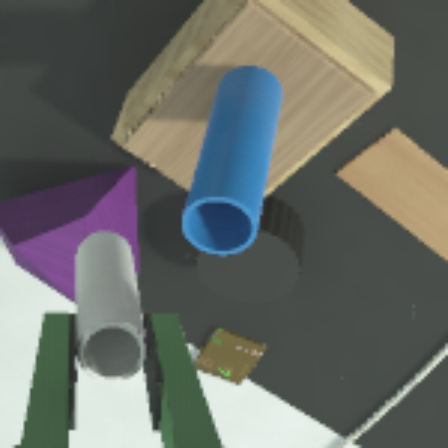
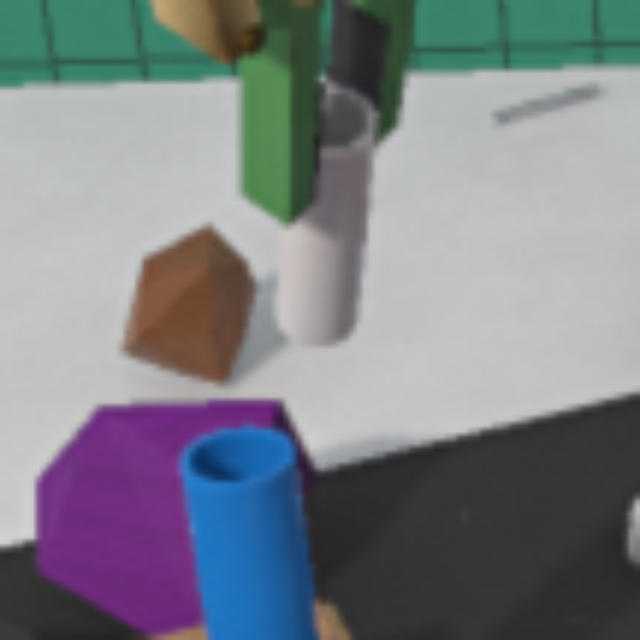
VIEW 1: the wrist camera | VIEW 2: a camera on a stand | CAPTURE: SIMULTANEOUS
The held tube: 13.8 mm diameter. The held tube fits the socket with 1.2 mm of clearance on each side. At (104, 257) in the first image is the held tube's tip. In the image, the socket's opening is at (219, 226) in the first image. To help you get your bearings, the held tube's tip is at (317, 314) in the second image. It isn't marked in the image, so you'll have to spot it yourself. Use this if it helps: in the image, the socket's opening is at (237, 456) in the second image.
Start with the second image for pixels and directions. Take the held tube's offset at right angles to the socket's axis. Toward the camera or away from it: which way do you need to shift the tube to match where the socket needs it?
Toward
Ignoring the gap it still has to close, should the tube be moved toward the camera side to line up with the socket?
Yes
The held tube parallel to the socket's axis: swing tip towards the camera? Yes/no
Yes
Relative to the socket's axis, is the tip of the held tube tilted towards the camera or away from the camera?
Away
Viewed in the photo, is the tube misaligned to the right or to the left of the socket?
Right
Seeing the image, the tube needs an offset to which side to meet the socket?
The left
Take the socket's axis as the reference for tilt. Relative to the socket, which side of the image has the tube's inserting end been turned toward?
Left
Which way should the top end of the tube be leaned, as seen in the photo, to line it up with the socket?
Left
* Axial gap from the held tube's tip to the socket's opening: 13 mm
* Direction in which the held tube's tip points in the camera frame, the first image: [0.02, -0.45, 0.89]
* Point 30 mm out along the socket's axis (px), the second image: (215, 295)
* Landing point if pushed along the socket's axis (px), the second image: (325, 382)
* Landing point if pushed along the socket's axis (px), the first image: (116, 222)
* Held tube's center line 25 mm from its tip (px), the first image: (107, 297)
